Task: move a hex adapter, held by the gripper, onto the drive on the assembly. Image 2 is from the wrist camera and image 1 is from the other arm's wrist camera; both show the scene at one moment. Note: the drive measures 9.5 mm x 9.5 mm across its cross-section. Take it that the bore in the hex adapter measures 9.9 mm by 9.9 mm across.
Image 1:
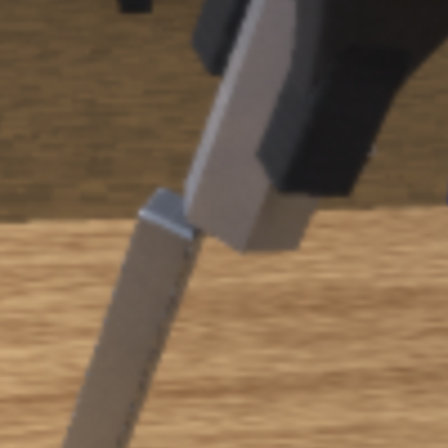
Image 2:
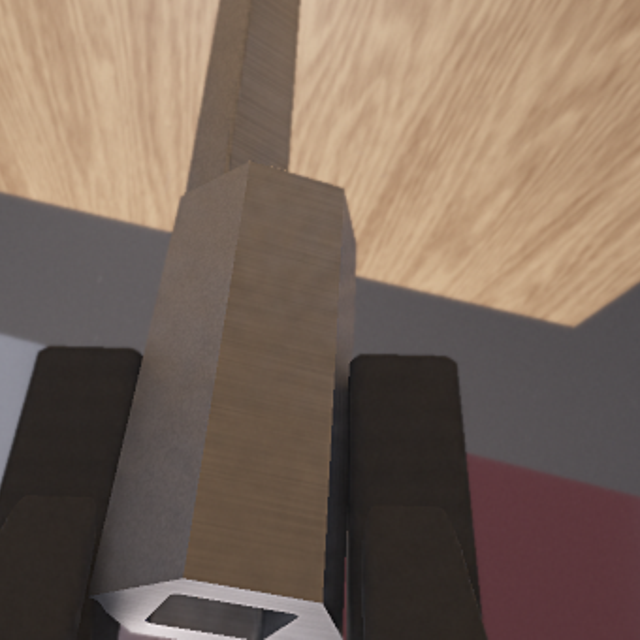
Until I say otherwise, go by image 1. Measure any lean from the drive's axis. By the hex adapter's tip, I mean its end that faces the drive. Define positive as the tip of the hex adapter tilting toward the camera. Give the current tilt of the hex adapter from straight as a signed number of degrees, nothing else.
2
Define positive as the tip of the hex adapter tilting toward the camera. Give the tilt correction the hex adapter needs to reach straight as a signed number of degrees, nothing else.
-2
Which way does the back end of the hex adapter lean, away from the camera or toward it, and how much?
Away from the camera, 2 degrees.
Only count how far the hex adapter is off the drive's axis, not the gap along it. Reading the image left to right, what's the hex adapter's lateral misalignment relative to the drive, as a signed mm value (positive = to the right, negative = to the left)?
+9 mm
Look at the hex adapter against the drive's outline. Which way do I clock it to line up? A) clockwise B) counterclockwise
A
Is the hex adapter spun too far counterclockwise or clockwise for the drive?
Counterclockwise
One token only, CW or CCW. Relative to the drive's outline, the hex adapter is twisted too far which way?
CCW
